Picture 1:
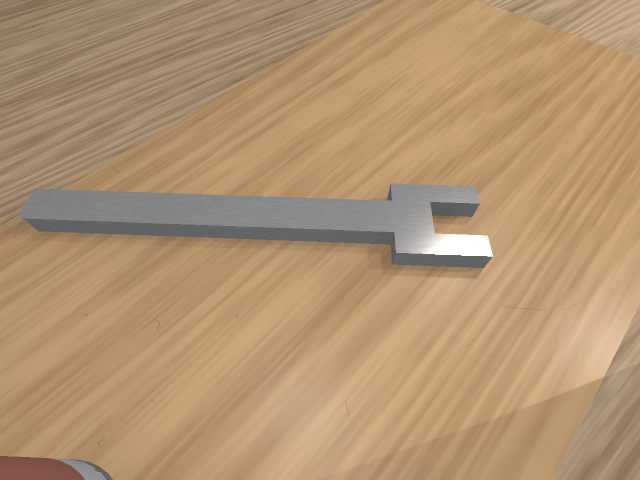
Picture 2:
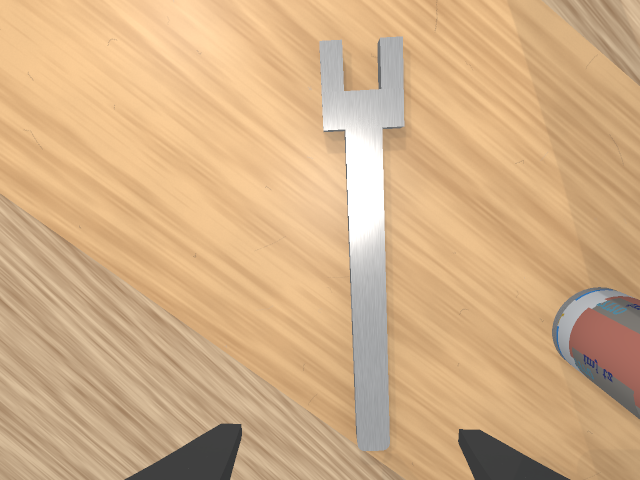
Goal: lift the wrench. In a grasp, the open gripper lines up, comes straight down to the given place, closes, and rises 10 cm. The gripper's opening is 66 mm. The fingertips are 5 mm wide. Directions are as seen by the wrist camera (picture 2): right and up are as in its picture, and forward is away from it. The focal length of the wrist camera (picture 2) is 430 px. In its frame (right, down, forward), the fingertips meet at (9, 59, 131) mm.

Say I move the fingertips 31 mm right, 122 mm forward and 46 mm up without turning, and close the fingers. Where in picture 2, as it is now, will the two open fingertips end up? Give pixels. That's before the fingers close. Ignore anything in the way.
(331, 259) and (443, 262)

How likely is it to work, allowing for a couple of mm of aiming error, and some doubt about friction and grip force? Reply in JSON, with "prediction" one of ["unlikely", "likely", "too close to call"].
{"prediction": "likely"}

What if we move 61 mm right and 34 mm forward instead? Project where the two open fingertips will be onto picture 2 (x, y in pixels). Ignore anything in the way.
(417, 390) and (589, 394)

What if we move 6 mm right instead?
(262, 429) and (479, 434)
